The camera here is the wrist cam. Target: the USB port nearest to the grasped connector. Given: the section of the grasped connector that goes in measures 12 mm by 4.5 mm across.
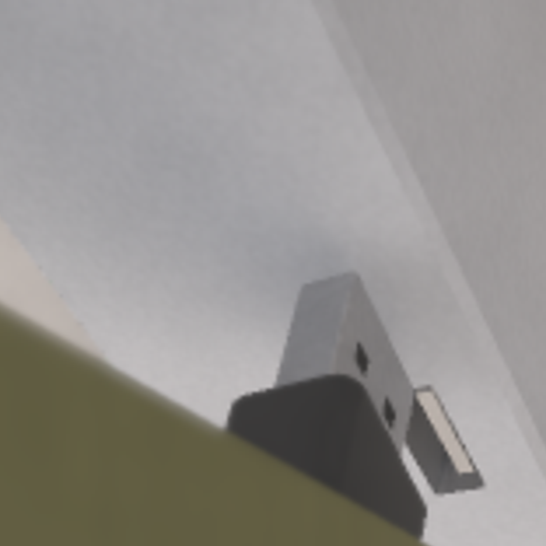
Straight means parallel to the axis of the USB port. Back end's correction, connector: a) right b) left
b
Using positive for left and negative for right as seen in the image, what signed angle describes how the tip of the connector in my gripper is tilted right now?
3°
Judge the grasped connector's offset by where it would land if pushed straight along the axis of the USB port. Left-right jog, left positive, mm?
-8 mm
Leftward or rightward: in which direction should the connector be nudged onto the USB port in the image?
Rightward
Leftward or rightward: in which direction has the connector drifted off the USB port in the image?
Leftward
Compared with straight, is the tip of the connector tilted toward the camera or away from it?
The tip is tilted 4° away from the camera.
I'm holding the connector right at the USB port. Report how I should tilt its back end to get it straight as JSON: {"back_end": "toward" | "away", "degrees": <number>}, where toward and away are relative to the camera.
{"back_end": "away", "degrees": 4}
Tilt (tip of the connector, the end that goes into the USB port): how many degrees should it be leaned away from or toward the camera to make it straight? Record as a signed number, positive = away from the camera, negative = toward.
-4°
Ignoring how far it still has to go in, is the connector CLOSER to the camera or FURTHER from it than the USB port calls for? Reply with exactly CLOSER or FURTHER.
CLOSER
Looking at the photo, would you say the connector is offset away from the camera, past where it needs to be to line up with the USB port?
No
